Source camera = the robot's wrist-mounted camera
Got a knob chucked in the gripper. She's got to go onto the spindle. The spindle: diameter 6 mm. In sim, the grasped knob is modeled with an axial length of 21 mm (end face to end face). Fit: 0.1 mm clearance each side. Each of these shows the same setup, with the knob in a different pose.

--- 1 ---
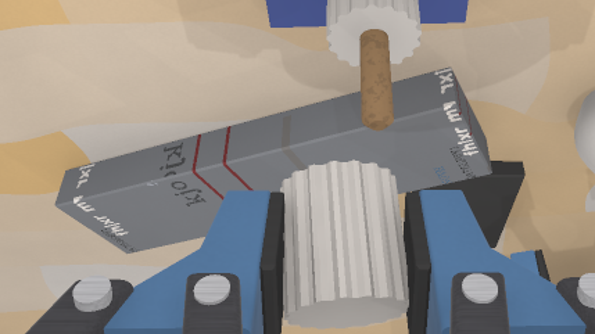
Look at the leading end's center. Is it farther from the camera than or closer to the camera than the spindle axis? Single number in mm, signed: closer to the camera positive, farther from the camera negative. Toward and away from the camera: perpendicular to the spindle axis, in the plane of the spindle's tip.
0.8
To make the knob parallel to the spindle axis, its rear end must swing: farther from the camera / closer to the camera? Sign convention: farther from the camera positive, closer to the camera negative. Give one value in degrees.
-8

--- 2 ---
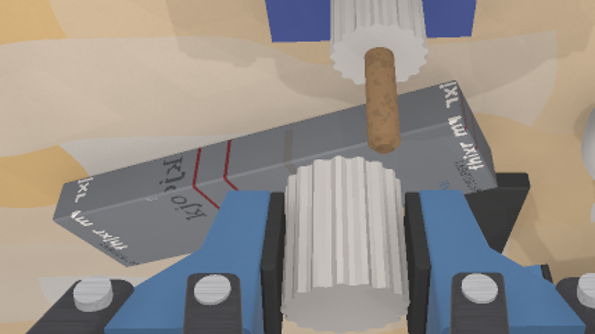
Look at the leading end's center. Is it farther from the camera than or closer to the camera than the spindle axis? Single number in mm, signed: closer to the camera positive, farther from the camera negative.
-0.1
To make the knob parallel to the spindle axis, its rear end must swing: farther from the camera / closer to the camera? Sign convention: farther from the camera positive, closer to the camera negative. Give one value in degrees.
0

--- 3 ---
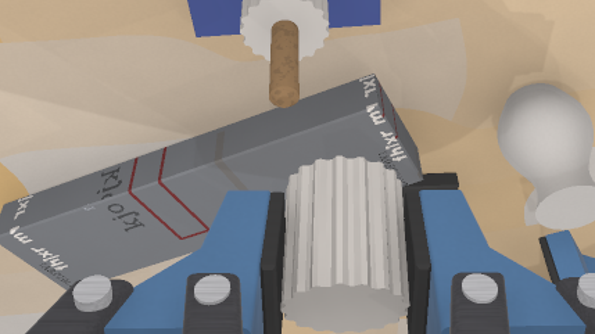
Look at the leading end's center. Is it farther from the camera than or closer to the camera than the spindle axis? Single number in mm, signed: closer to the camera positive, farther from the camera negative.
0.9
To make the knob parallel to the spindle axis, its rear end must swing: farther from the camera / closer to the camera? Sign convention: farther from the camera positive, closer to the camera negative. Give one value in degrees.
-7

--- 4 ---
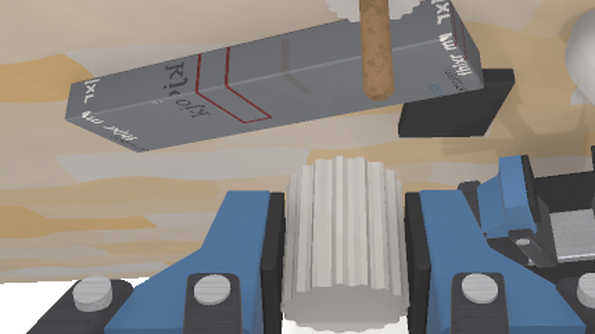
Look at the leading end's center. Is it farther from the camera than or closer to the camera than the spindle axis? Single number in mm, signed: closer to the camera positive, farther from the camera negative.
4.0
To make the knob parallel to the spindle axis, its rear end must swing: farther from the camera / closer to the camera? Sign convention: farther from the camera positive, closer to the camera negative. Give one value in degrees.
14

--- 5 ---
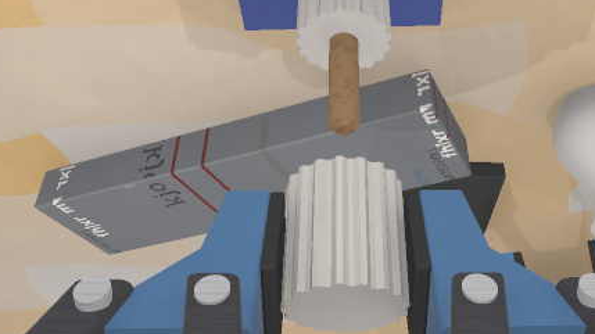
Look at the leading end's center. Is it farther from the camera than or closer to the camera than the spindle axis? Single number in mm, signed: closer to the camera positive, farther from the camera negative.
0.0
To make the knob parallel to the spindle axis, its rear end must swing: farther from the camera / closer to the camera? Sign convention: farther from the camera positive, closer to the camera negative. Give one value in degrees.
0

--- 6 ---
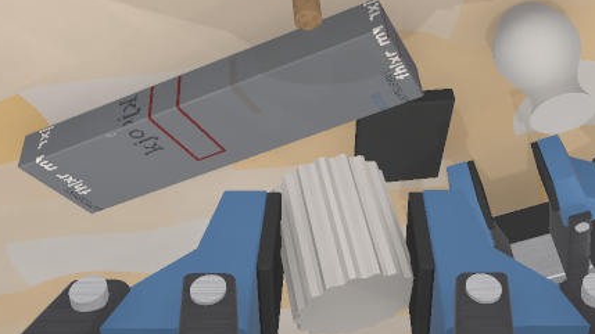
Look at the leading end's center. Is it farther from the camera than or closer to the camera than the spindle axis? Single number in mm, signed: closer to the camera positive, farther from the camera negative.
0.1
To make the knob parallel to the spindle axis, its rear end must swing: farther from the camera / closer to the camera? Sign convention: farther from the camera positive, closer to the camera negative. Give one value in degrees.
1

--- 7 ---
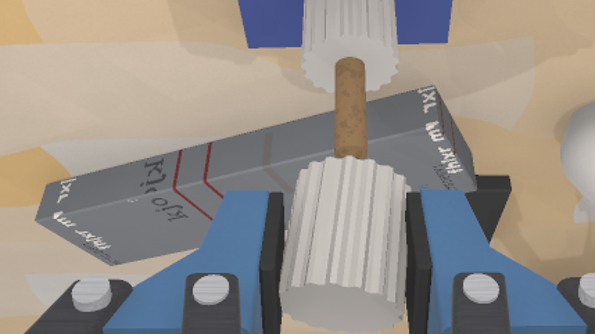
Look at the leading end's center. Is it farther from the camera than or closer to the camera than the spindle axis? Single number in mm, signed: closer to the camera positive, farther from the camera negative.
1.3
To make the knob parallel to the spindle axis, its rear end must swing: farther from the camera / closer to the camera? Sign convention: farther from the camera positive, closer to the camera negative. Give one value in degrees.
1

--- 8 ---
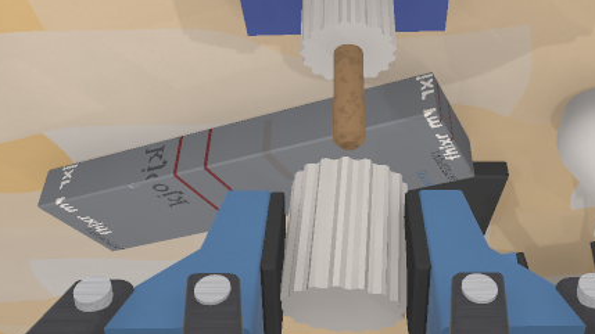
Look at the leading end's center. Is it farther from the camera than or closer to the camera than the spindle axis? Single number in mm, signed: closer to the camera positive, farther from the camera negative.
1.6
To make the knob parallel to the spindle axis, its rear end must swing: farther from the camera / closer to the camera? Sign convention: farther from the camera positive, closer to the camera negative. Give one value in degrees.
0
